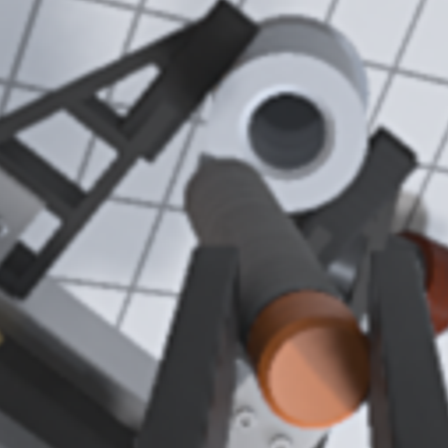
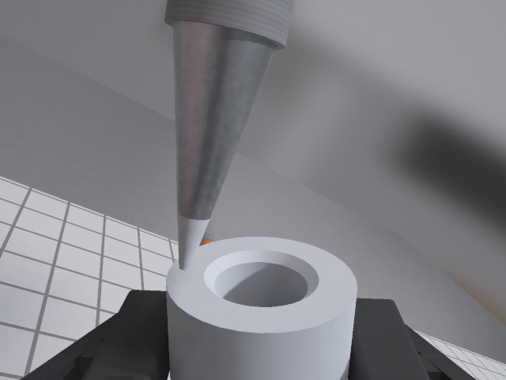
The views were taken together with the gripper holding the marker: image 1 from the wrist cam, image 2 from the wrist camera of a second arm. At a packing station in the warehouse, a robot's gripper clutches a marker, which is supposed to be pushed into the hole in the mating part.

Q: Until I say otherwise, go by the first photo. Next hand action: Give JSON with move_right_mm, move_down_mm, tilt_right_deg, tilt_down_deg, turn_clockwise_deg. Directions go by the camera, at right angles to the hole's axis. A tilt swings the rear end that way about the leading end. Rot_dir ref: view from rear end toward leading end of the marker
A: {"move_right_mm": 13.2, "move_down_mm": -2.5, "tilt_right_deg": -12, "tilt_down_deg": -1, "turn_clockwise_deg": 0}
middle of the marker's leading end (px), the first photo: (202, 155)
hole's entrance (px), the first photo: (286, 133)
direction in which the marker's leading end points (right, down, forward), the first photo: [-0.18, -0.25, 0.95]
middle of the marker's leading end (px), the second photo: (184, 268)
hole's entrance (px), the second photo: (261, 274)
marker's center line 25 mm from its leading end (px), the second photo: (224, 40)
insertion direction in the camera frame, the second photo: [-0.02, 0.95, 0.30]
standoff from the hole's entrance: 6 mm
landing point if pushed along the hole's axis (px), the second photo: (185, 315)
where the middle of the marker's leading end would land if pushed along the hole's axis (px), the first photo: (205, 147)
